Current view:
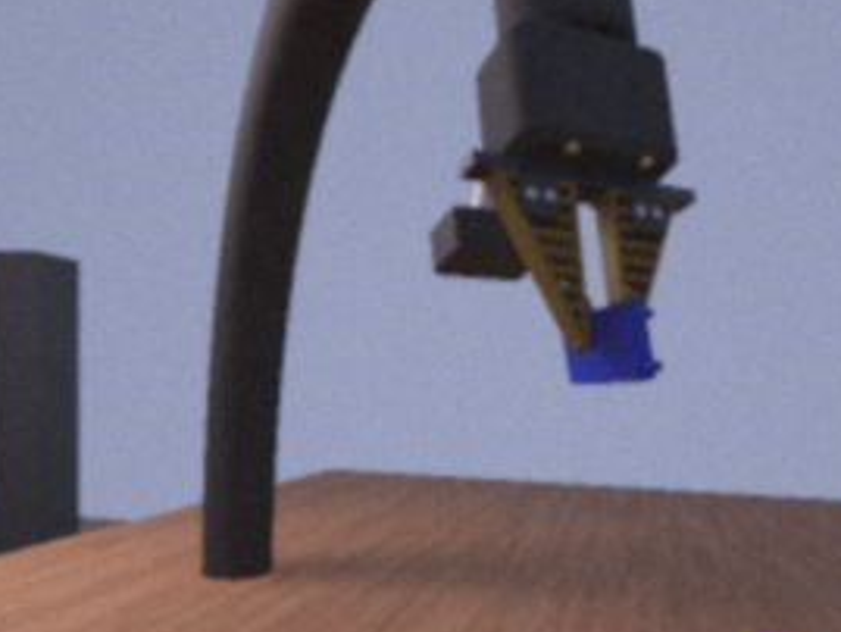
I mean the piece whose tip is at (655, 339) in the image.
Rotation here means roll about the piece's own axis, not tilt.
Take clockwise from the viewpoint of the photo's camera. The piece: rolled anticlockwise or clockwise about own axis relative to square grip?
Anticlockwise
